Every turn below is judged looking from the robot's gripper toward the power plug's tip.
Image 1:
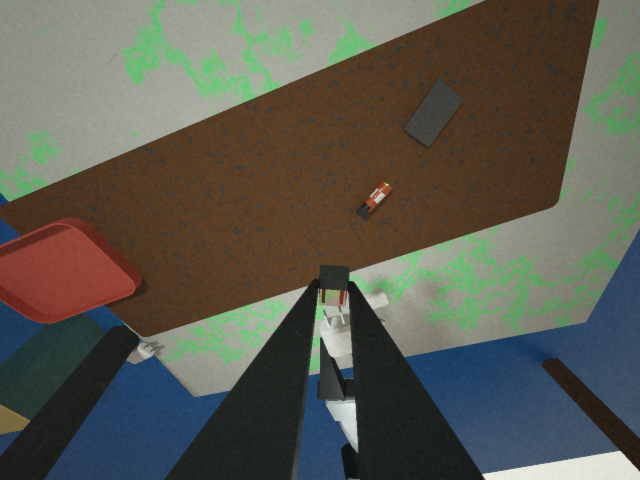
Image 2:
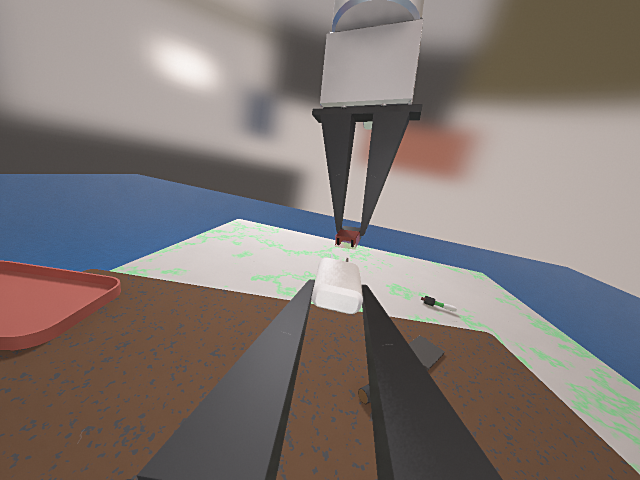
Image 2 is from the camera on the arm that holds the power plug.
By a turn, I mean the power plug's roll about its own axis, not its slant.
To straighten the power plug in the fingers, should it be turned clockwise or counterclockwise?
counterclockwise
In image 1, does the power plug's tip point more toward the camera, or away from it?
toward
